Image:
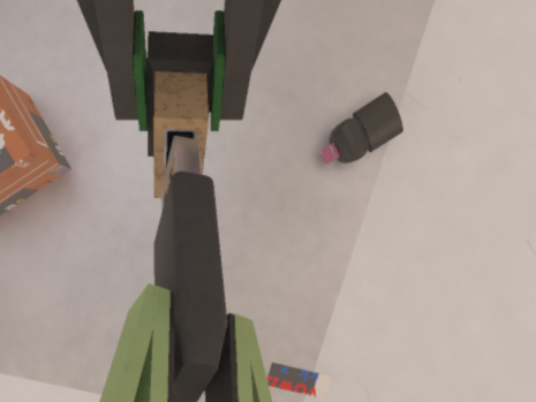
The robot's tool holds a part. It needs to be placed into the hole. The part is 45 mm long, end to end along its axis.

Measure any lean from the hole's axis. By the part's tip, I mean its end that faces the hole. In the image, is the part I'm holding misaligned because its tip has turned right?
No
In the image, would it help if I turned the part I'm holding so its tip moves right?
Yes
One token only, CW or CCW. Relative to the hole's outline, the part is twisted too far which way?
CW
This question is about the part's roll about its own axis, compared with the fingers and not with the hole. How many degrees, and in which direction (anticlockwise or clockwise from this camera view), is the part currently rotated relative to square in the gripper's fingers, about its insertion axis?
15°, anticlockwise
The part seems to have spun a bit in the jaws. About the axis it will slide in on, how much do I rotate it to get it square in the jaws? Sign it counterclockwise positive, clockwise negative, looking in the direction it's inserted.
-15°
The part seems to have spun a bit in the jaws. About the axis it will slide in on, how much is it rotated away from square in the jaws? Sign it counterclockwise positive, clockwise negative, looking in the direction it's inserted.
15°
